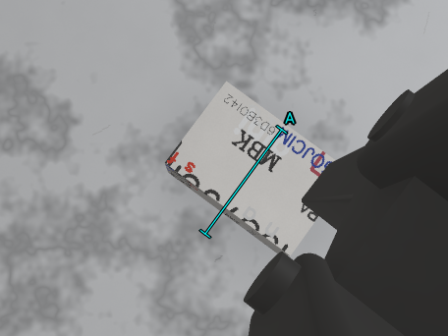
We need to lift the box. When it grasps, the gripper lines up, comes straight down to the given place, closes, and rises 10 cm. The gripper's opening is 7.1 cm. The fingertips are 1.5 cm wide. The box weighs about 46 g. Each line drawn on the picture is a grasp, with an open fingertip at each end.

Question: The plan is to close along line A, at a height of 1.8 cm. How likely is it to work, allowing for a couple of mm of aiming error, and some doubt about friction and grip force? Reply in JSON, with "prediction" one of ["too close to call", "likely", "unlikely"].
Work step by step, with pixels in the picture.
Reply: Open fingertips: (205, 233) and (281, 129)
Way in: clear.
The fingers overlap it by 2.8 cm from their tips.
Width at the pads: 5.1 cm
Once gripped, the pads press on it head-on.
Weight: about 46 g
Center of mass: (252, 172), 0.2 cm horizontally from the middle of where it's gripped
The pads can hold that.
Answer: {"prediction": "likely"}
